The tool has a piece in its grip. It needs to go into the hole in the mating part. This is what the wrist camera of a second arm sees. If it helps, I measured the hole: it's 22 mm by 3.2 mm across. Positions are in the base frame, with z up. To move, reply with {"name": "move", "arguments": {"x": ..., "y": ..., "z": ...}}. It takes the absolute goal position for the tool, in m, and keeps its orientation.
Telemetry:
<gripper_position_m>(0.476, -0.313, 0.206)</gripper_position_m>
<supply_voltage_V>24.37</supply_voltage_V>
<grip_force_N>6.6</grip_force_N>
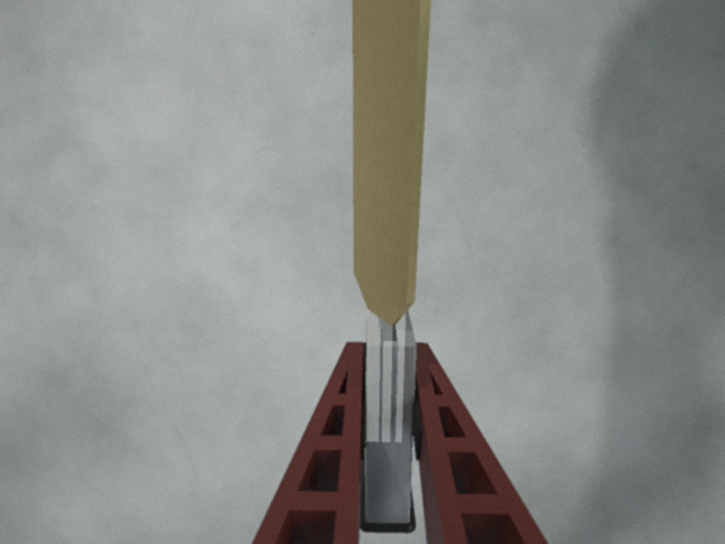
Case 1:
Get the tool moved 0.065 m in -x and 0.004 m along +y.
{"name": "move", "arguments": {"x": 0.411, "y": -0.309, "z": 0.206}}
